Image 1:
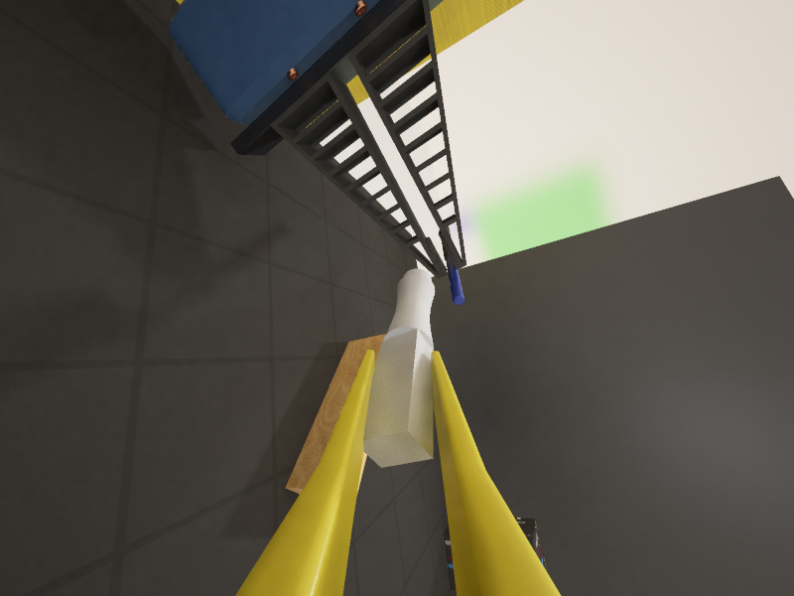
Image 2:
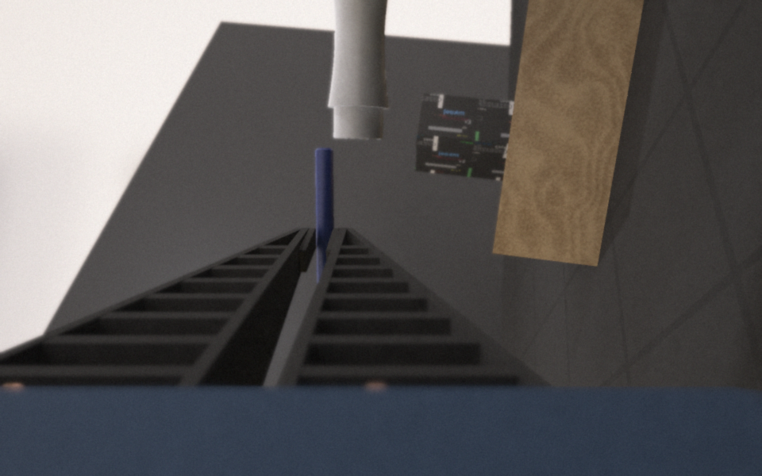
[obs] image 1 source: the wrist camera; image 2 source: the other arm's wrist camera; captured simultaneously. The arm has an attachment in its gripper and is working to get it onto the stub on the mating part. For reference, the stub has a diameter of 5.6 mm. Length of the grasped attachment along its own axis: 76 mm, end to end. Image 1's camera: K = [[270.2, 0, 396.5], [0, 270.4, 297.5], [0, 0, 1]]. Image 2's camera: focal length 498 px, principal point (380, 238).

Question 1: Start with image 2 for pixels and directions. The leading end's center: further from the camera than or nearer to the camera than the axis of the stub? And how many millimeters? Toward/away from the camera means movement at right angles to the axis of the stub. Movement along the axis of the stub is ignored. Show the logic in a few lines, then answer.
Image 2: leading end at (358, 138), stub at (324, 148)
Image 1: leading end at (417, 281), stub at (458, 301)
Let g be the gap along the axis, d the offset away from image 2's camera, and s the offset to the right in image 2
s ≈ 9.8 mm
In image 2 it looks 2.6 mm out along the axis: 1.0 g - 0.07 d = 2.6
In image 1 it looks -12.4 mm out along the axis: 0.61 g + 0.74 d + 0.27 s = -12.4
Solving: g = 1.1 mm, d = -21.2 mm
Answer: 21.2 mm nearer
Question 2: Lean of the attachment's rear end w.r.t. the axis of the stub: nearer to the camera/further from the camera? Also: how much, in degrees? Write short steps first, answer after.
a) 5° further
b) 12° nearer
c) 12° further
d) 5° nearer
Leading end at (358, 138)
30 mm back along its center line: (360, 20)
If it were straight, that would be at (357, 23)
The difference has a component of 3.3 px nearer to the camera
At about 1.26 px/mm, that's 3.3 / 1.26 = 2.6 mm
Its rear end leans asin(2.6 / 30) = 5° that way, so its leading end points further from the camera
Answer: d
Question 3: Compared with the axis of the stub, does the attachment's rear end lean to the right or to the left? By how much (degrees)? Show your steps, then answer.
Leading end at (358, 138)
30 mm back along its center line: (360, 20)
If it were straight, that would be at (357, 23)
The difference has a component of 2.1 px to the right
At about 3.83 px/mm, that's 2.1 / 3.83 = 0.5 mm
Its rear end leans asin(0.5 / 30) = 1° that way, so its leading end points to the left
Answer: 1° right
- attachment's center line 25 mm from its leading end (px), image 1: (412, 313)
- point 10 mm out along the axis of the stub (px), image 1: (461, 314)
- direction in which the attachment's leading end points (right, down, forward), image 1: [0.13, -0.54, 0.83]
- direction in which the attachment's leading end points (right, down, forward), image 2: [-0.02, 0.98, 0.19]
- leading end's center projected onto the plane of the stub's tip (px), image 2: (358, 142)
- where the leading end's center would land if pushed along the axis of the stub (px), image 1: (417, 280)
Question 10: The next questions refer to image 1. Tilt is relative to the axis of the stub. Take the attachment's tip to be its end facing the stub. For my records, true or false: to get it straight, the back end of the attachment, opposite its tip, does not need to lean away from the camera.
False
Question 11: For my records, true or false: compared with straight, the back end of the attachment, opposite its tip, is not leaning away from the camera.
True
